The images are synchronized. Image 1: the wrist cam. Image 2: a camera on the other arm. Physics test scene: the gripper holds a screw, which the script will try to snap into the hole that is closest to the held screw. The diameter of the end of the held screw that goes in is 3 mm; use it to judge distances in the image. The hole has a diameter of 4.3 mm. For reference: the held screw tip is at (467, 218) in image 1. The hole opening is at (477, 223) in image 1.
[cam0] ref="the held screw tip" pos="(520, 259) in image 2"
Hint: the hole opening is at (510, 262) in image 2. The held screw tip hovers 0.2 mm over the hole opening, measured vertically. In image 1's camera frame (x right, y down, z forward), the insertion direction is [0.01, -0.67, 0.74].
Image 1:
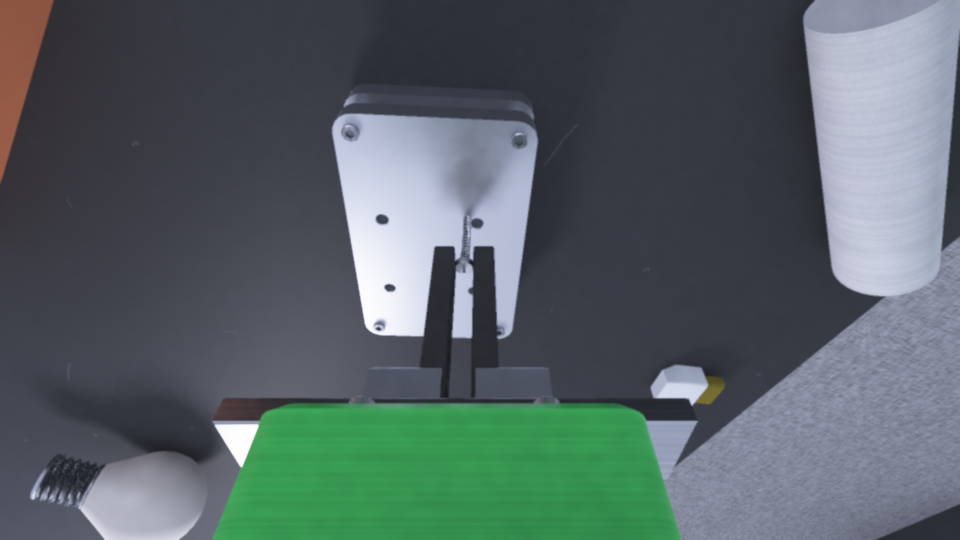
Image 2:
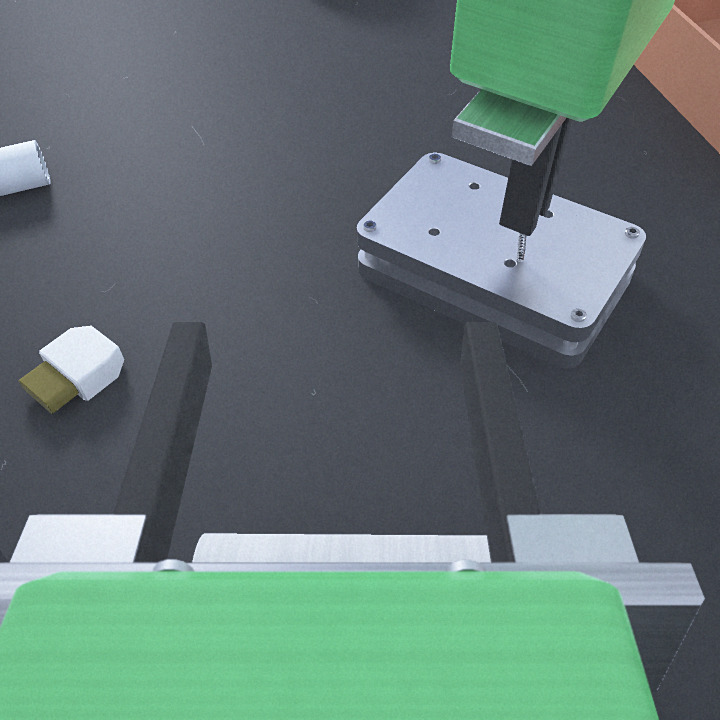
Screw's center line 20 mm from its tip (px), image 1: (464, 260)
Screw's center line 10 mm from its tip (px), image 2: (522, 238)
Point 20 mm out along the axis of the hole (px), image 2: (517, 221)
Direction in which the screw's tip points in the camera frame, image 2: [0.08, 0.66, 0.75]
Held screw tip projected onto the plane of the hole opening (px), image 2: (520, 260)
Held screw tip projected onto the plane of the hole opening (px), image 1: (467, 217)

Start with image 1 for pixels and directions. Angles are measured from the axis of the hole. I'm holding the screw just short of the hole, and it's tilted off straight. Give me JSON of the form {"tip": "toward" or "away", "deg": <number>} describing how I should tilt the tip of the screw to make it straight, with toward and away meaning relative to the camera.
{"tip": "away", "deg": 4}

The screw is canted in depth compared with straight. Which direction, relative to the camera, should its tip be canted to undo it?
Away from the camera

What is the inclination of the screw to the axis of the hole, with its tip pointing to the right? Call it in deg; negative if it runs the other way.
1

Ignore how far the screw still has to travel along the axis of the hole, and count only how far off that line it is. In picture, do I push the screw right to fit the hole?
Yes

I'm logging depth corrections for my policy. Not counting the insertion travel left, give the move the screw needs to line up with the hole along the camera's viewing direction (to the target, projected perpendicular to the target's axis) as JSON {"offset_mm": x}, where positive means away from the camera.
{"offset_mm": 2.3}

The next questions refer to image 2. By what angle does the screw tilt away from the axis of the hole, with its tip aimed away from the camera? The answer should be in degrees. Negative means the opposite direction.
-2
